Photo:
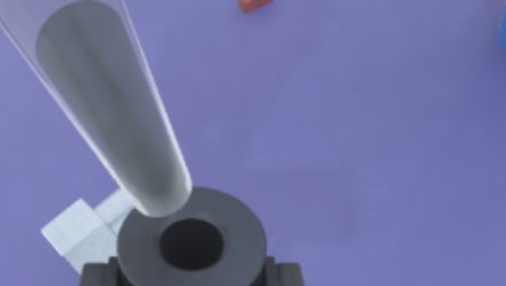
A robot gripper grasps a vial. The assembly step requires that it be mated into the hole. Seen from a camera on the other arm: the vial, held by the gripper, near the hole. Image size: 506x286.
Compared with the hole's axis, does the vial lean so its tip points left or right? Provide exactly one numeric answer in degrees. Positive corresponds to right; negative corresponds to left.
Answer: +10

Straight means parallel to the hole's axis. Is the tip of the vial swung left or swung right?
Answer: It's swung right.

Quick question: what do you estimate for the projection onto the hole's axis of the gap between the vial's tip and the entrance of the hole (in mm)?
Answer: 7.9

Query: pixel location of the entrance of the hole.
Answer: [191, 239]

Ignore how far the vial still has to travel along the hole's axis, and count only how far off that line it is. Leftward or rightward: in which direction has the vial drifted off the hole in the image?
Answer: Leftward

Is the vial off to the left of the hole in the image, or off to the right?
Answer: It's off to the left.

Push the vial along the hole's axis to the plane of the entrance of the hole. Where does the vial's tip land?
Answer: [163, 219]

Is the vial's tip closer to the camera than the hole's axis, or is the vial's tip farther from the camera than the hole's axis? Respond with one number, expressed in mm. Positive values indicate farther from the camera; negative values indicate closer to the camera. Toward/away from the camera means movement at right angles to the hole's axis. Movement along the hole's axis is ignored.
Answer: +5.2

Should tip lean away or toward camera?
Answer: toward

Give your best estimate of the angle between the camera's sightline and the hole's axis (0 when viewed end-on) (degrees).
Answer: 38

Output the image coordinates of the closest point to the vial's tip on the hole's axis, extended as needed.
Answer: [191, 211]

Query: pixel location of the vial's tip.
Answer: [161, 189]

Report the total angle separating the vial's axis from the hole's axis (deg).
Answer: 22
